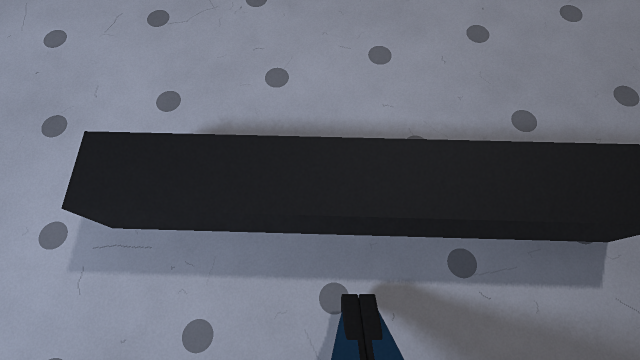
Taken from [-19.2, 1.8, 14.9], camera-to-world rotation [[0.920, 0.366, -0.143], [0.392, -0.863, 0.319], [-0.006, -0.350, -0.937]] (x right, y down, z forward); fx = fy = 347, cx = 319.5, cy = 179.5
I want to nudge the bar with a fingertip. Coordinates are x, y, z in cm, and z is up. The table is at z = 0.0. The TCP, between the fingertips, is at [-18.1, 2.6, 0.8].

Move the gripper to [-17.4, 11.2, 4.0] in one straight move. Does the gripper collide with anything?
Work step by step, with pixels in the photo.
Path of the gripper's tip: [357, 300] to [466, 82]
Height above the table: 0.8 cm to 4.0 cm
After 3.0 cm, a finger hits the bar at [407, 224].
Answer: Yes
